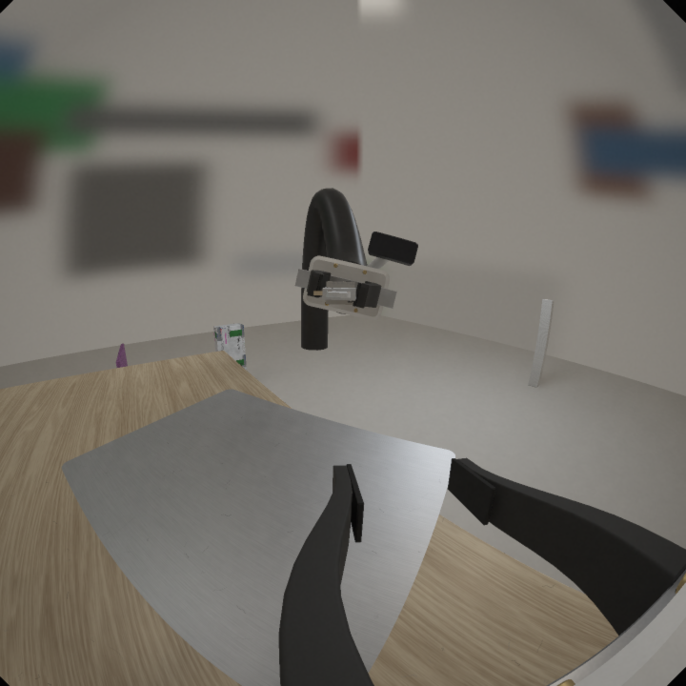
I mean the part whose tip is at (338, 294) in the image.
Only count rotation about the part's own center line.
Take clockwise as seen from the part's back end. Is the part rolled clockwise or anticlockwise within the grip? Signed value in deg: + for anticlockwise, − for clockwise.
-11
